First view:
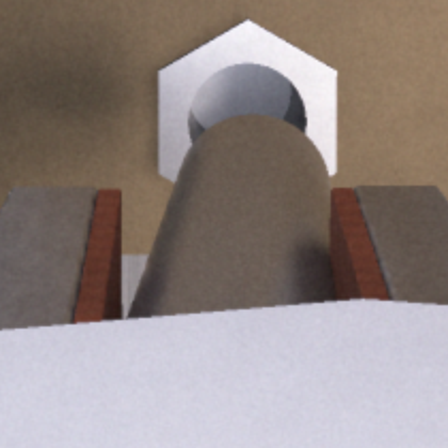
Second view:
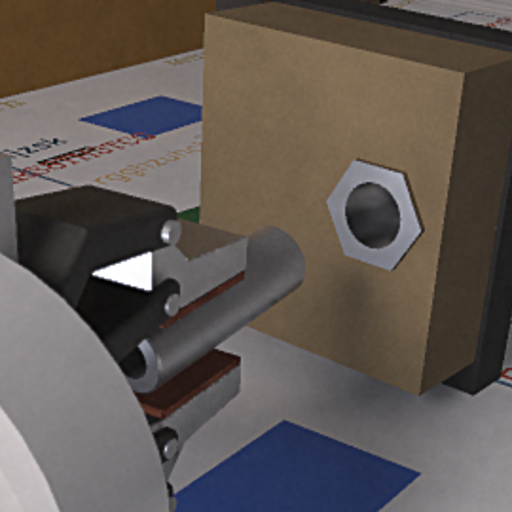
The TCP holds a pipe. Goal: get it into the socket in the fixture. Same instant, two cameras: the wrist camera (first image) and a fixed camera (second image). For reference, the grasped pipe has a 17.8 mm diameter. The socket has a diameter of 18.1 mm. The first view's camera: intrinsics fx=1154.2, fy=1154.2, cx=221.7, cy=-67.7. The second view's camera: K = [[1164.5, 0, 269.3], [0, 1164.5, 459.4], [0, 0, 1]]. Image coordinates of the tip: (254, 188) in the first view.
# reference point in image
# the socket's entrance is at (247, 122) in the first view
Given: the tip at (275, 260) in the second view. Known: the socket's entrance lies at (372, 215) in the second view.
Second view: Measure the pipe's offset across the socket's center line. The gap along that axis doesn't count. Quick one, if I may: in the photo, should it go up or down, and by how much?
Up, 0.9 mm

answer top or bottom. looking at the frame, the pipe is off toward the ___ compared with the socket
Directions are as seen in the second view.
bottom

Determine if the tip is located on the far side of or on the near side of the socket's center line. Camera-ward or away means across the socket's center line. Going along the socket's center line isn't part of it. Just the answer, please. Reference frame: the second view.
Far side

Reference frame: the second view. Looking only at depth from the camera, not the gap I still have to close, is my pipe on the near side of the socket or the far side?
It's on the far side.

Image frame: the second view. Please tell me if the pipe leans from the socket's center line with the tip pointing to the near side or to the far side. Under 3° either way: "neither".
neither

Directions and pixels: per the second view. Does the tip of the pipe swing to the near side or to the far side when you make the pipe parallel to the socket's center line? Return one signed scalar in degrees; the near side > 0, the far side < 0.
1

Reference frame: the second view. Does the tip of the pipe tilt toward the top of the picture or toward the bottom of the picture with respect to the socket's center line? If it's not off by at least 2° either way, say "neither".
Up

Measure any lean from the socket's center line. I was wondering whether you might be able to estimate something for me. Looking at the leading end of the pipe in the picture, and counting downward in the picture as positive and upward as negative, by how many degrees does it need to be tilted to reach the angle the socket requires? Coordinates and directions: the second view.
+7°
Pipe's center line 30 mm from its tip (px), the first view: (237, 298)
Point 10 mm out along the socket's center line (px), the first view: (251, 136)
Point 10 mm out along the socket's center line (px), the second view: (350, 224)
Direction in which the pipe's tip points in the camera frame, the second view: [0.57, -0.49, 0.66]
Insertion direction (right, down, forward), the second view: [0.63, -0.38, 0.68]
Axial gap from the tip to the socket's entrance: 41.2 mm
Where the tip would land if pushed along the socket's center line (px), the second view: (370, 220)
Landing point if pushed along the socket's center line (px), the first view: (238, 119)
